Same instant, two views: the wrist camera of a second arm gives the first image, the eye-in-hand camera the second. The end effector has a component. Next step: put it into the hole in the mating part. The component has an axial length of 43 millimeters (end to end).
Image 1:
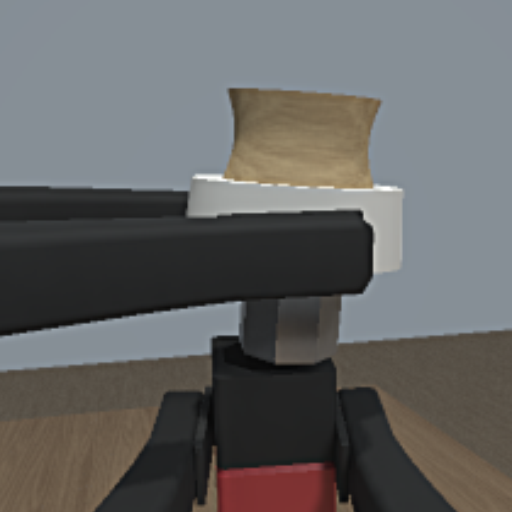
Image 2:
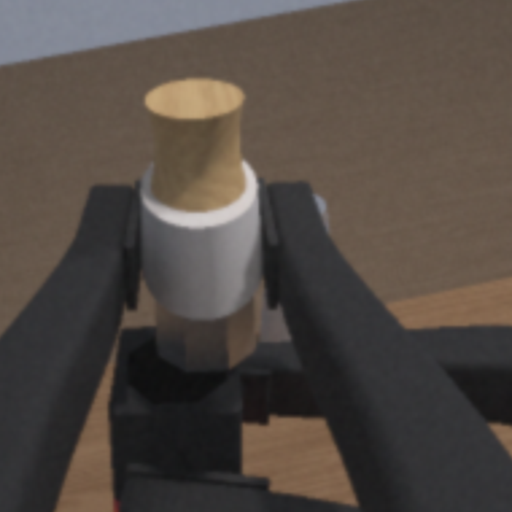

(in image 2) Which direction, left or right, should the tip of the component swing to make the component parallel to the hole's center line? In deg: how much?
1° left

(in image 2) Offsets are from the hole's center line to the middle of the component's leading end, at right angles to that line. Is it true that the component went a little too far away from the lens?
Yes

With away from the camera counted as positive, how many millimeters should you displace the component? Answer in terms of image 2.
-2 mm

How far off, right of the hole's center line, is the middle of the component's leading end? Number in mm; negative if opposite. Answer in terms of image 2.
5

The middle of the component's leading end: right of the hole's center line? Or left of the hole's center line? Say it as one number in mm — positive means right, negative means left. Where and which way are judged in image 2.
5

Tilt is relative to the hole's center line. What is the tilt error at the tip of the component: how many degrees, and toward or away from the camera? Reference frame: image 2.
5° toward the camera

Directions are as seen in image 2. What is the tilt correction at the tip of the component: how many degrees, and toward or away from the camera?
5° away from the camera
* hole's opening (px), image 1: [269, 352]
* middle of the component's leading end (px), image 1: [286, 348]
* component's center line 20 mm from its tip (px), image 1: [295, 234]
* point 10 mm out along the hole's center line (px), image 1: [268, 299]
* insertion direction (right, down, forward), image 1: [0.02, 0.98, 0.20]
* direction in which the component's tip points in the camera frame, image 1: [-0.07, 0.98, 0.16]
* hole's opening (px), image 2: [176, 366]
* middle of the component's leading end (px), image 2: [206, 342]
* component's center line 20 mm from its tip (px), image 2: [200, 231]
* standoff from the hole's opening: 3 mm
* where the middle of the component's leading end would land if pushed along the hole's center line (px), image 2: [206, 355]
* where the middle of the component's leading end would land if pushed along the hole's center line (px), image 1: [286, 362]

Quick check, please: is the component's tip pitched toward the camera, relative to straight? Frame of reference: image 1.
Yes

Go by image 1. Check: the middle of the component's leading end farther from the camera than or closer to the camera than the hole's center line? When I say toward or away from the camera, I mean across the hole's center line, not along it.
closer

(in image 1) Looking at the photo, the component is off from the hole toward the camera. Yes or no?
Yes
